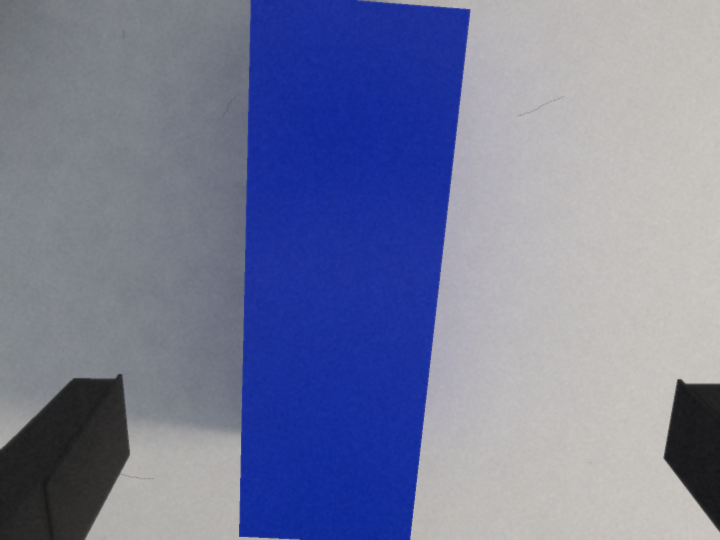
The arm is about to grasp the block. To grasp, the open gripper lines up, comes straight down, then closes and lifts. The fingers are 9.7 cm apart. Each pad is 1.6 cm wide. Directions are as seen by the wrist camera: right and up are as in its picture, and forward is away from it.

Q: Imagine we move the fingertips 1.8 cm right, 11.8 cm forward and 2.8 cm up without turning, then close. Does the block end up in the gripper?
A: No.

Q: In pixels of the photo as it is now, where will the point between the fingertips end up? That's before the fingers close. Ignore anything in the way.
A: (433, 264)

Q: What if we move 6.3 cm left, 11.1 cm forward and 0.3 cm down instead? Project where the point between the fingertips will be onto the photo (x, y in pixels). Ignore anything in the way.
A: (195, 356)
